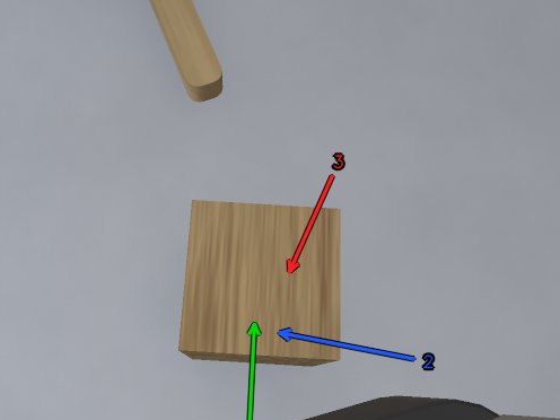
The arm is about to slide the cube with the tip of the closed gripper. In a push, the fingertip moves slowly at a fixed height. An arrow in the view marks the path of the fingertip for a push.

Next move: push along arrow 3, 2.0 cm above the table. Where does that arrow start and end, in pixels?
From [332, 176] to [289, 270]

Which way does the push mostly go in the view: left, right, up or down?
down

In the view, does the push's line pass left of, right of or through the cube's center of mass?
Right of it

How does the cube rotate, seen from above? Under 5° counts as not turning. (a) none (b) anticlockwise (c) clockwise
c
